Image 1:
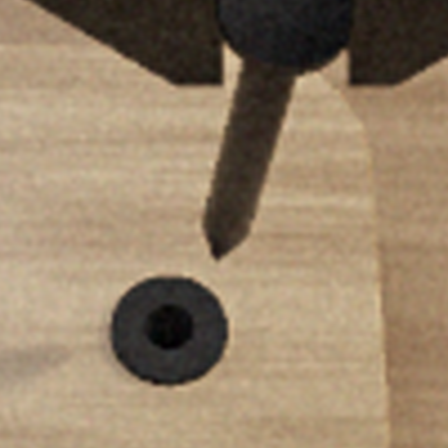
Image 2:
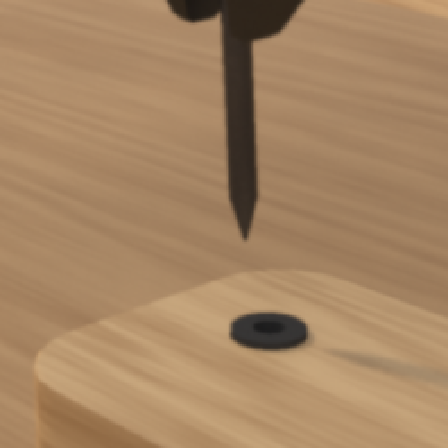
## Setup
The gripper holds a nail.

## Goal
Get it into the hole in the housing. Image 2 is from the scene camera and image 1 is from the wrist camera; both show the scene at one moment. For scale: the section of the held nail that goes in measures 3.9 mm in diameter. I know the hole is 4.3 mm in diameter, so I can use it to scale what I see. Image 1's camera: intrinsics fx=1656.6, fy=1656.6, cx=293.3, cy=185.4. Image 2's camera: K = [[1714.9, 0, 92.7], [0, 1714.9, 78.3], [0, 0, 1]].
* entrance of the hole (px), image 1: (169, 326)
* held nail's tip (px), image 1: (216, 258)
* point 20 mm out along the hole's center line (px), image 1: (173, 211)
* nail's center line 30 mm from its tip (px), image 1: (274, 51)
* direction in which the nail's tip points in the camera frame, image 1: [-0.16, 0.49, 0.86]
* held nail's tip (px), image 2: (245, 240)
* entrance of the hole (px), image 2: (268, 327)
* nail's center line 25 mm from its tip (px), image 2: (237, 50)
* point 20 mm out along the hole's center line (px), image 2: (270, 180)
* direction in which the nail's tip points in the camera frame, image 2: [0.06, 0.98, 0.18]
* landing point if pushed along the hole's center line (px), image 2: (245, 320)
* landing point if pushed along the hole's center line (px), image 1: (211, 319)

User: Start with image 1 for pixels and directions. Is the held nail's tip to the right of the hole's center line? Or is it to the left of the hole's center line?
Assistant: right

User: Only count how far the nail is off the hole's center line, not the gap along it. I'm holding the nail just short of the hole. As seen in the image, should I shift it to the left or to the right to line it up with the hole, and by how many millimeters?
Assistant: To the left, 3.6 mm

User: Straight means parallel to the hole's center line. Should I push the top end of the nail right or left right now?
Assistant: Left

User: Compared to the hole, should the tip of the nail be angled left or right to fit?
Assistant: Right.

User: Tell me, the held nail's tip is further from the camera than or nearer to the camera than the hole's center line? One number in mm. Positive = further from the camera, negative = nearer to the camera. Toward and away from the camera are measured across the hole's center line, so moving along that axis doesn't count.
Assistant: 0.9

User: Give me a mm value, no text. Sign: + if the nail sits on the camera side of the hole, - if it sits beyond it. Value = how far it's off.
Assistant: -0.9

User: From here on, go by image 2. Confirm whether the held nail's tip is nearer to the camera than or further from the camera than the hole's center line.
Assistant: further

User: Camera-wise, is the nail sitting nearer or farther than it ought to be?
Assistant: farther

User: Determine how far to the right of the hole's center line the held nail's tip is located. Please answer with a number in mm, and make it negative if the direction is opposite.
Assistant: -3.1
